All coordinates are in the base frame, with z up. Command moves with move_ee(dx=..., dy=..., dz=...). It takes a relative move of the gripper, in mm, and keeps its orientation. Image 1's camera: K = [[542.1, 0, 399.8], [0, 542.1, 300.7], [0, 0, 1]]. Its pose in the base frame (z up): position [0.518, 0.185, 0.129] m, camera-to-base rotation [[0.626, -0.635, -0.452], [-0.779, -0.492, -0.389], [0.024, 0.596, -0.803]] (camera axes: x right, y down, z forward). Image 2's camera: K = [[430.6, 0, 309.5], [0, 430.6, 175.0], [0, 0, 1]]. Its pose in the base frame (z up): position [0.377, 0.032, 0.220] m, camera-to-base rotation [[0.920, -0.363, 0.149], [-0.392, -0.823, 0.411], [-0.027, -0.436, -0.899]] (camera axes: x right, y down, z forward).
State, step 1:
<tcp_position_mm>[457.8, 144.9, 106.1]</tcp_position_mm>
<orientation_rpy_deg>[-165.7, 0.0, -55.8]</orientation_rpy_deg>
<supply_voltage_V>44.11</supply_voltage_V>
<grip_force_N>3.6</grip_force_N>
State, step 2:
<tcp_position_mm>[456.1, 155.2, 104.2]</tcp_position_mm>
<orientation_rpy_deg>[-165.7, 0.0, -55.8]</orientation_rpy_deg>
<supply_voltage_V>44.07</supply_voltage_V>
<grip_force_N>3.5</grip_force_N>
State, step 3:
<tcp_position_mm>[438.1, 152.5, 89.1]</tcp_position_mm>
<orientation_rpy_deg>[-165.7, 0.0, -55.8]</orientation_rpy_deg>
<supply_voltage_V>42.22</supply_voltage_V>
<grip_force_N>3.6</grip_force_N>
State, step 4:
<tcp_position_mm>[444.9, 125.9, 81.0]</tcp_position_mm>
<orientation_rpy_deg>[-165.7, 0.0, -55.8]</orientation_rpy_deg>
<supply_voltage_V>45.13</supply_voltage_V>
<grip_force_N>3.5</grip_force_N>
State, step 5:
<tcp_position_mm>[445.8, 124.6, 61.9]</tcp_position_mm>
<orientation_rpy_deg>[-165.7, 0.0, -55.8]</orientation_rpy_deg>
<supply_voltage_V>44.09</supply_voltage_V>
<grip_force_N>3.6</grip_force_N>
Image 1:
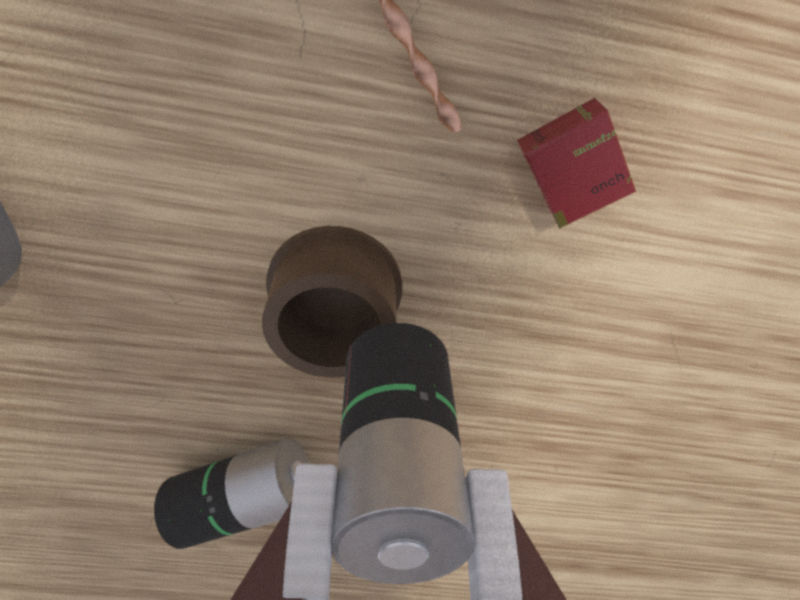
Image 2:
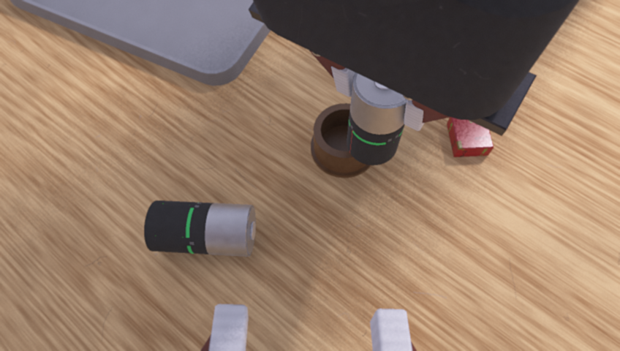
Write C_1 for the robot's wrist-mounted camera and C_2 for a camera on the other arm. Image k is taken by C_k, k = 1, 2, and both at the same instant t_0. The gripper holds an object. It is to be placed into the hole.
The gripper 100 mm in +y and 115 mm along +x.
move_ee(dx=115.0, dy=100.0, dz=0.0)

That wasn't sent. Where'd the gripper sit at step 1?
[457.8, 144.9, 106.1]

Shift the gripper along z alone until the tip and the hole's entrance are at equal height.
move_ee(dx=0.0, dy=0.0, dz=-6.9)
